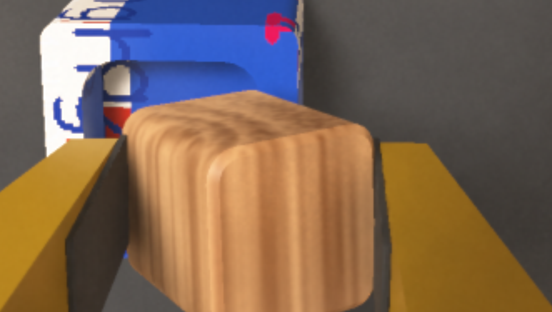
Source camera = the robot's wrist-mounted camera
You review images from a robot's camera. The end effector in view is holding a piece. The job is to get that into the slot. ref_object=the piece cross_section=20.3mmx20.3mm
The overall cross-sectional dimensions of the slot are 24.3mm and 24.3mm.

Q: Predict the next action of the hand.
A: Swing the piece's back end 28° left and 21° away from the camera, pivoting on its leading end. Shift the piece 4.8 mm left and 3.2 mm away from the camera. Then slide it straight in.

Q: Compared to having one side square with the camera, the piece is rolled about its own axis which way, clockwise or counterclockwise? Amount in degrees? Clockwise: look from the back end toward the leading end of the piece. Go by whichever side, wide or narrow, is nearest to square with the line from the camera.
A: 36° counterclockwise

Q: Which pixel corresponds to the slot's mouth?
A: (171, 144)

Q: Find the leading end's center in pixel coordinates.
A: (199, 177)

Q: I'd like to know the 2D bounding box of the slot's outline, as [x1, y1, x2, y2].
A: [79, 59, 260, 226]

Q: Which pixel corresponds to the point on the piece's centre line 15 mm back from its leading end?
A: (258, 209)

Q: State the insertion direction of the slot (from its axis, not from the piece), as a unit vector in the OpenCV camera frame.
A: [0.00, -0.22, 0.98]

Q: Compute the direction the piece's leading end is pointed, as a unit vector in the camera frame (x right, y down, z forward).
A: [-0.55, -0.04, 0.83]

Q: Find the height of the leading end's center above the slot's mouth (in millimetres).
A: 13.0

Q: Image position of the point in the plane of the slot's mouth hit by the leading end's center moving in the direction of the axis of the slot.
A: (212, 134)
